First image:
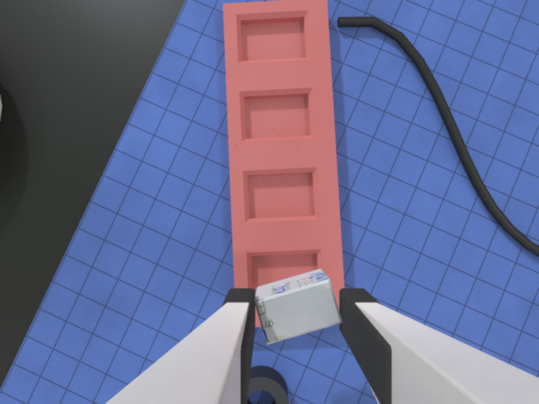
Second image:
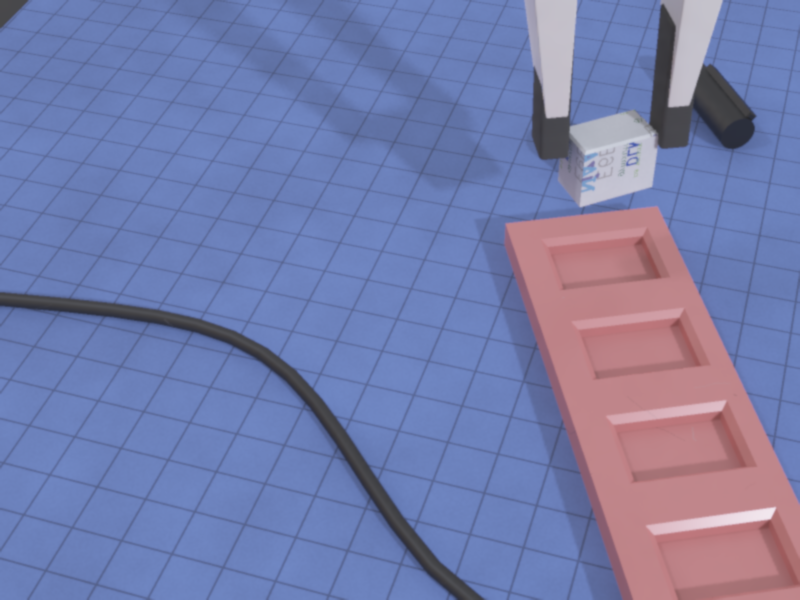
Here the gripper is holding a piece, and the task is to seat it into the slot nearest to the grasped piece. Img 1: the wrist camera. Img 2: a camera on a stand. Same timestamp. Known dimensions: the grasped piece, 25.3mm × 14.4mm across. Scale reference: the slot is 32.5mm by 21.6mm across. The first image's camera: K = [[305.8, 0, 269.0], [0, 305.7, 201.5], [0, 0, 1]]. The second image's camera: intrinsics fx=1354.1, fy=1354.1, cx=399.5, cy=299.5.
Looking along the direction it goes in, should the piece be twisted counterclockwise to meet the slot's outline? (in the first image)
No.
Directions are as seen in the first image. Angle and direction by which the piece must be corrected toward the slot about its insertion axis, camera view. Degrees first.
14° clockwise
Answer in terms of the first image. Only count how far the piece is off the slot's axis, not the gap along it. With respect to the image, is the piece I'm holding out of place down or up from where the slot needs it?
down
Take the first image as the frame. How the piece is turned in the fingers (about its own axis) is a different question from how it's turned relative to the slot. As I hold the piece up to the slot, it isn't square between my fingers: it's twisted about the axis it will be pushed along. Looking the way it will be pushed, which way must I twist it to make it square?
Clockwise
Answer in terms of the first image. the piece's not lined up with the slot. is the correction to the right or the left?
to the left
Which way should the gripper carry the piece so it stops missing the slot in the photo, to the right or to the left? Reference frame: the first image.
It should carry it to the left.
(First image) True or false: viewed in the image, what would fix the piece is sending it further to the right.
False
